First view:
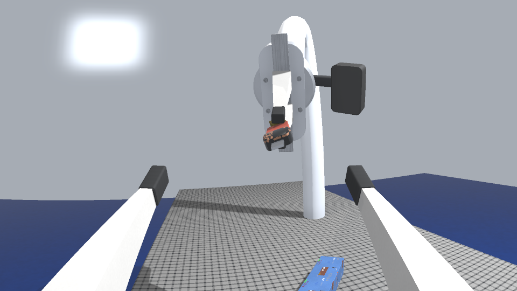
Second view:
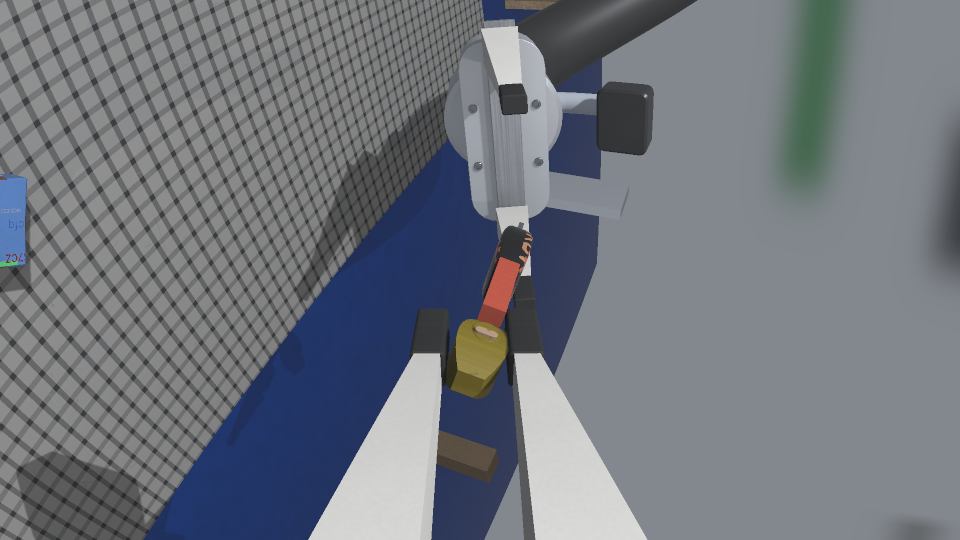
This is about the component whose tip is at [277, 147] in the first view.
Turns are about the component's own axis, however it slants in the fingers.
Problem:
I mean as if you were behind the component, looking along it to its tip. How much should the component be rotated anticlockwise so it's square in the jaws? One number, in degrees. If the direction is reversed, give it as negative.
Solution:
17

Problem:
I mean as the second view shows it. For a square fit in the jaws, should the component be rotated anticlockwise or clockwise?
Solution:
Anticlockwise
